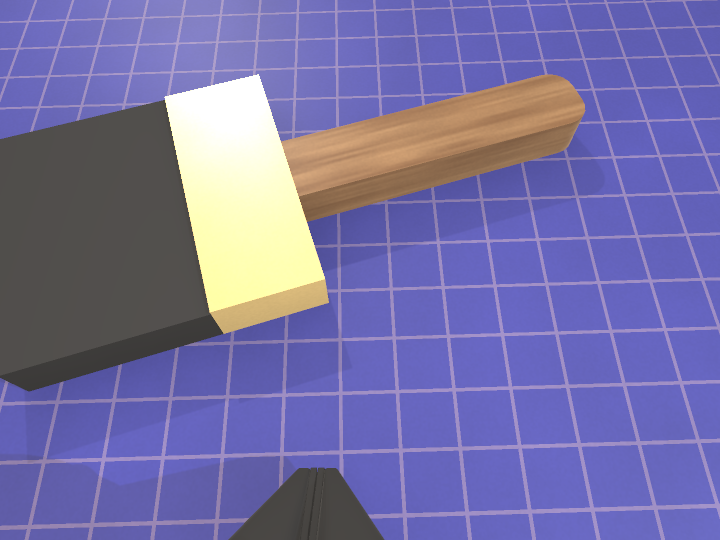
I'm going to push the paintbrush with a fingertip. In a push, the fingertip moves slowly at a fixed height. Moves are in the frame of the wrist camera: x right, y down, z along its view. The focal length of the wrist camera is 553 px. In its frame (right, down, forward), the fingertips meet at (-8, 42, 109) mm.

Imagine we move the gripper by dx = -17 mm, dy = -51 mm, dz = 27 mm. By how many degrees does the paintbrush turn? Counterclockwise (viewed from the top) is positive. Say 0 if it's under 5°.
0
